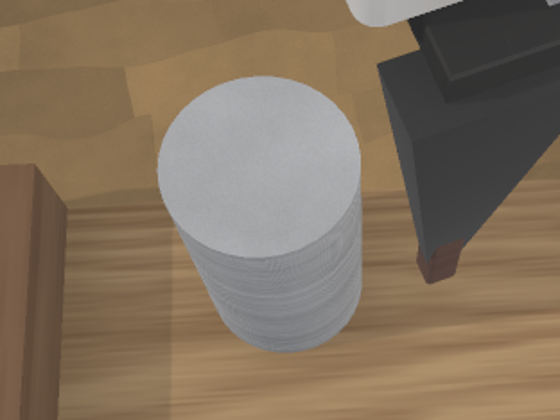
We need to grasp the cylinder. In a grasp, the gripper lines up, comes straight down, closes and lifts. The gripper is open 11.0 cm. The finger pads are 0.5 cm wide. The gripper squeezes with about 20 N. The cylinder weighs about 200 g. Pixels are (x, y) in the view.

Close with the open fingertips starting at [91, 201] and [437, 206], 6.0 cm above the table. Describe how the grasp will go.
It's held firmly, and lifts cleanly.
